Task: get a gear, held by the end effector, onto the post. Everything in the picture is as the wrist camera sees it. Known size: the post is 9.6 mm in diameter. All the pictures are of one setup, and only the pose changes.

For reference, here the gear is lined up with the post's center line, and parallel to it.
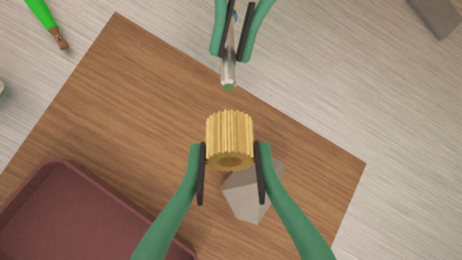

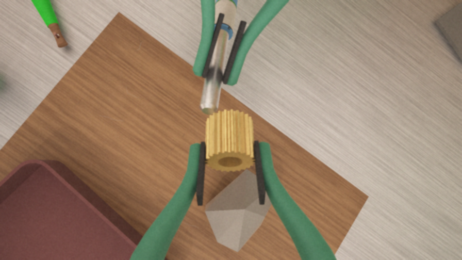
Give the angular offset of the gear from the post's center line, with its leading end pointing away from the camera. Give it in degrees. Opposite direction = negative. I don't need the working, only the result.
0.9
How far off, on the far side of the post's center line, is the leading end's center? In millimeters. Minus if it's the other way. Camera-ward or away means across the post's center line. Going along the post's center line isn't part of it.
3.8

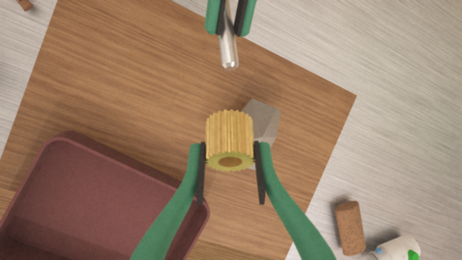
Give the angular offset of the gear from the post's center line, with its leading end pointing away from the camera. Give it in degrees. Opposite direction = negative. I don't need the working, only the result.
19.0
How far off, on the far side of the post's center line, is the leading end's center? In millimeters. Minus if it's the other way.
0.6

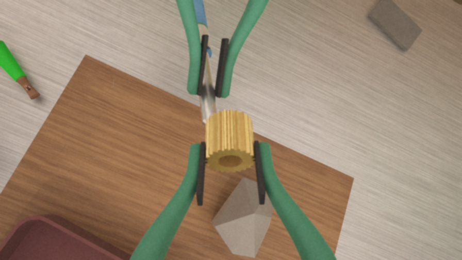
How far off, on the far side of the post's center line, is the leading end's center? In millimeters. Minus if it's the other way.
-5.3

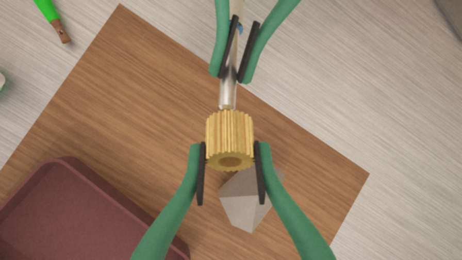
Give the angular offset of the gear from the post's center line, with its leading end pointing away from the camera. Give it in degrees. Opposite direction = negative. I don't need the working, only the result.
5.5
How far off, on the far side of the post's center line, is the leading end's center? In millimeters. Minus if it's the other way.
-2.0

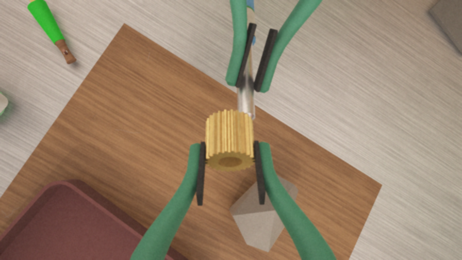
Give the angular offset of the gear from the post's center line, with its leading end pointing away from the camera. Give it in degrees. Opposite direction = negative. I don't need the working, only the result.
0.8
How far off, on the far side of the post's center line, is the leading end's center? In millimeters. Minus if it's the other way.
0.4

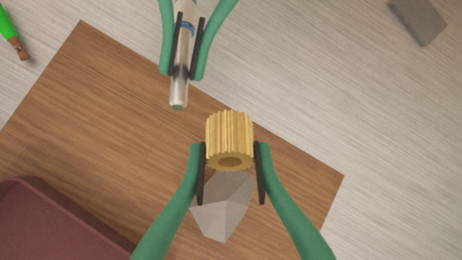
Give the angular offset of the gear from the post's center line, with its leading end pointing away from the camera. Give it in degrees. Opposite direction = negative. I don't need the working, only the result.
0.5
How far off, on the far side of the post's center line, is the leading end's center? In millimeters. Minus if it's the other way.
0.2
